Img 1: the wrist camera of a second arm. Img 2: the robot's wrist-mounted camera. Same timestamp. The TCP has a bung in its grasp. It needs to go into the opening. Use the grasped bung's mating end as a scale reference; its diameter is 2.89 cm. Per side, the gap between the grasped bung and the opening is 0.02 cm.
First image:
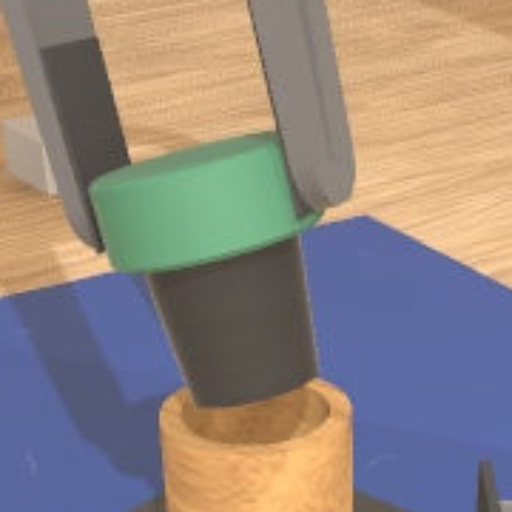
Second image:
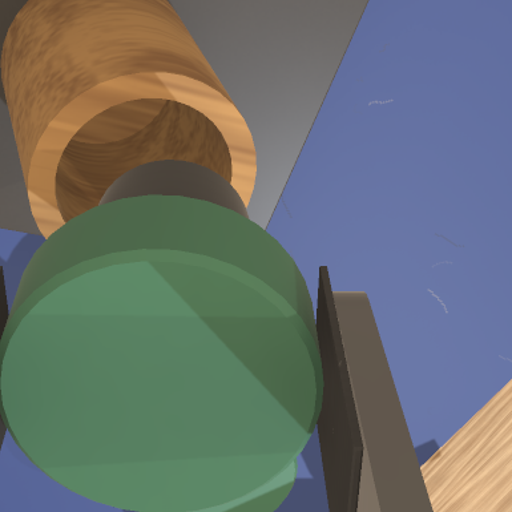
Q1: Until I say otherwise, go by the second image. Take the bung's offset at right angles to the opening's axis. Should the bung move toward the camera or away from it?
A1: toward
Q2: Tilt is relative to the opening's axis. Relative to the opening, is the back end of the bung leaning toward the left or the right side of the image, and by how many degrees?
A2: Toward the left side, 13 degrees
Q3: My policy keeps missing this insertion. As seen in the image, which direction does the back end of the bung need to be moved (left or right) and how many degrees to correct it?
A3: Right, 13 degrees
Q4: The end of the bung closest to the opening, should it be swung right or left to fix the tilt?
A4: It should be swung left.
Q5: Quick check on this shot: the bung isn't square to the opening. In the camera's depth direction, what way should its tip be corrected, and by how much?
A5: Toward the camera, 10°
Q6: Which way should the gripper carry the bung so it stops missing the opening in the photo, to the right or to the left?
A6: It should carry it to the left.
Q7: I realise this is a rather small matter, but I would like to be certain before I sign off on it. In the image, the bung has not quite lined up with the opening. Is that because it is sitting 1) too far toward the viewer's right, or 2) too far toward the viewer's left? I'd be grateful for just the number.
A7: 1
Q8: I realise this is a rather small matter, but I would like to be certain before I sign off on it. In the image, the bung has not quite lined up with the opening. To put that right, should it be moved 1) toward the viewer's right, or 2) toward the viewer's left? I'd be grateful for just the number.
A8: 2
